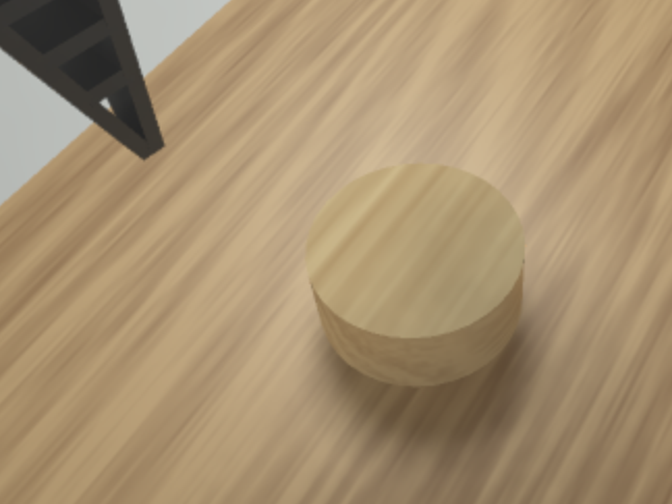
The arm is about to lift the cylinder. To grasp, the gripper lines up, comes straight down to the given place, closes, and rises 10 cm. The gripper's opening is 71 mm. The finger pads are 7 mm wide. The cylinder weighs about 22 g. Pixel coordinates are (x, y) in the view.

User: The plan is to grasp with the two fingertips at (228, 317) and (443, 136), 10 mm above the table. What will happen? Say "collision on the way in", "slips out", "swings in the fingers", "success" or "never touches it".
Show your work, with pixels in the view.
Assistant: Way in: clear.
The fingers overlap it by 10 mm from their tips.
They meet a corner or a slope.
That's too steep for friction to hold.
Answer: slips out
